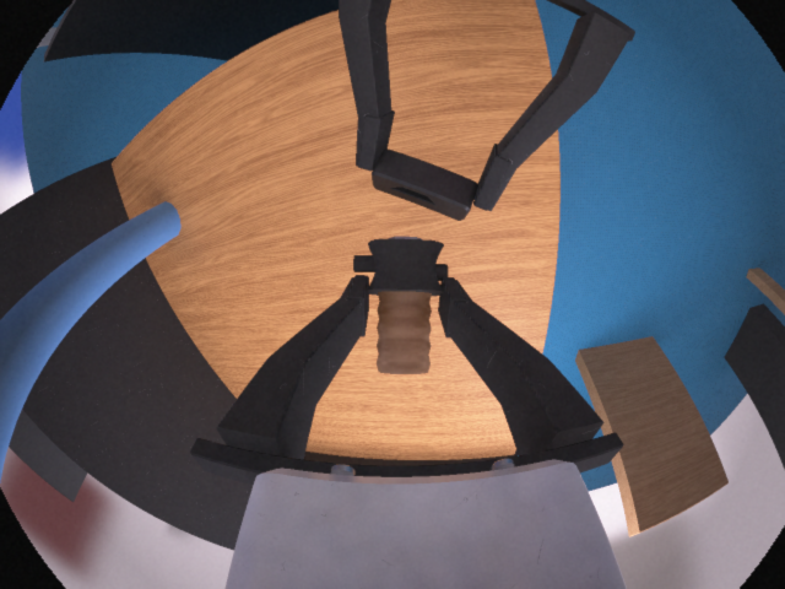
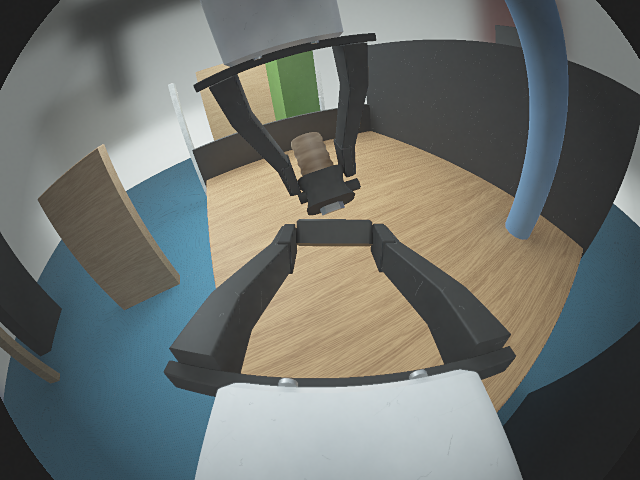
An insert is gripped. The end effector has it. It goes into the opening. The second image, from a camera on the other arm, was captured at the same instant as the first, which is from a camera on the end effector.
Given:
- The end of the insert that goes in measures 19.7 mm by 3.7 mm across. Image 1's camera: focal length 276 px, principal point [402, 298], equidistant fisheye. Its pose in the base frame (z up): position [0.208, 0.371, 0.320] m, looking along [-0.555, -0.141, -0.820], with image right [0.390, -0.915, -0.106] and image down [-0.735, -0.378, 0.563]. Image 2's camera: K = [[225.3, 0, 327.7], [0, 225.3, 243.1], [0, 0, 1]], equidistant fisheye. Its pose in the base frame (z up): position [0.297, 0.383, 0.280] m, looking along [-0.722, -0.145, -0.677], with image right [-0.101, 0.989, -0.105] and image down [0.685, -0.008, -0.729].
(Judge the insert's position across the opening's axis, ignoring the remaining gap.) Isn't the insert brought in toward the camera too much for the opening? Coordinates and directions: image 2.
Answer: No
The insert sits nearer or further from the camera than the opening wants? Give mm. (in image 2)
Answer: Further, 25.8 mm.
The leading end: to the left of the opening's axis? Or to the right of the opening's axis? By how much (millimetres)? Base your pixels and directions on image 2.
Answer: Left, 3.3 mm
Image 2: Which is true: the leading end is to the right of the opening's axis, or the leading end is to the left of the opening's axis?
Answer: Left
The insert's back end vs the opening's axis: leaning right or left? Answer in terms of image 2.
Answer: Left
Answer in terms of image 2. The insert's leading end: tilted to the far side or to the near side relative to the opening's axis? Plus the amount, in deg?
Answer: Far side, 1°
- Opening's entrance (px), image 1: [413, 194]
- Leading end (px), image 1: [405, 237]
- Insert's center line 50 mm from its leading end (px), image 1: [404, 328]
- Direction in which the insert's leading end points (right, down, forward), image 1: [0.02, -1.00, 0.10]
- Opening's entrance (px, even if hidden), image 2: [338, 221]
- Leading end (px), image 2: [333, 211]
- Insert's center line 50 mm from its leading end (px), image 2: [313, 159]
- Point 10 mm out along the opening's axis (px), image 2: [338, 206]
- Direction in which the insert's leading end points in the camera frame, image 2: [0.34, 0.93, -0.11]
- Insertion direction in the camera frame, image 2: [-0.01, 0.99, -0.12]
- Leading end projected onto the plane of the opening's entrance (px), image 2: [333, 228]
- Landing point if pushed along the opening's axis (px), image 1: [414, 216]
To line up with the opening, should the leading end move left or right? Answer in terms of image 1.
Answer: Left
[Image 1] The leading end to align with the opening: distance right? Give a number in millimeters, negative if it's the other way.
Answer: -4.9
